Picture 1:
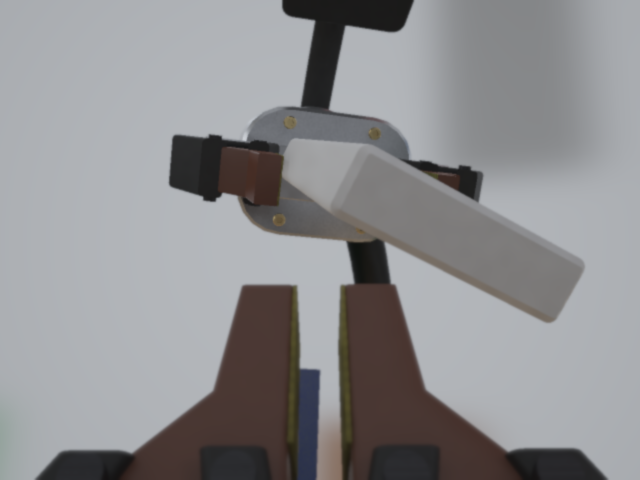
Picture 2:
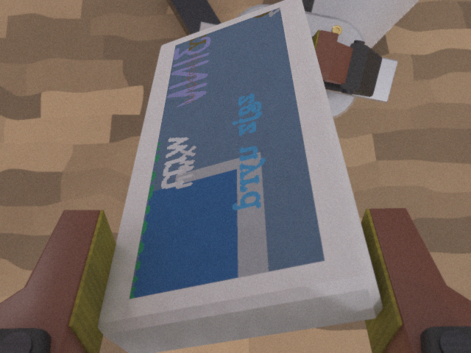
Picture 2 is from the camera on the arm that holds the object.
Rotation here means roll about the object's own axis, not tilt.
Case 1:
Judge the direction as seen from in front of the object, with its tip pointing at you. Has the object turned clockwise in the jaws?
yes
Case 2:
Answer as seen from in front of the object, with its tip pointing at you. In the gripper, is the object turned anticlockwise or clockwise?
clockwise
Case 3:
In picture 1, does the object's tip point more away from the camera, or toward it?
toward
